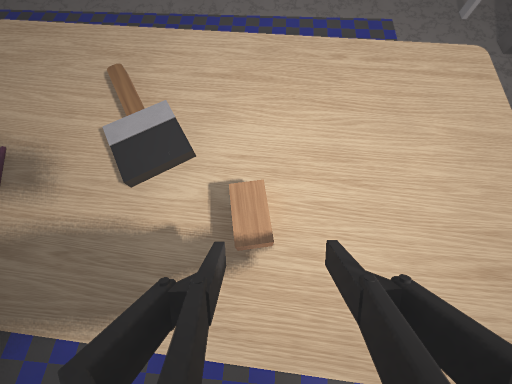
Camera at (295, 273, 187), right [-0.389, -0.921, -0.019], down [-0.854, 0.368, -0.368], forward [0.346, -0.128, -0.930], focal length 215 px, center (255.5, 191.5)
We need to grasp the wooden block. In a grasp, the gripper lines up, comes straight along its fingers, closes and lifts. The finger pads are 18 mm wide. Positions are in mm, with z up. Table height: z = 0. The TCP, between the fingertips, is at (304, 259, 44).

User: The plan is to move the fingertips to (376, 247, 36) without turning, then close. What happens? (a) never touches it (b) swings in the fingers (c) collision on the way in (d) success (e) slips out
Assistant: a

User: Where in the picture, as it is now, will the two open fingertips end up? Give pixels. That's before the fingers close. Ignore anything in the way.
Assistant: (210, 163) and (290, 162)
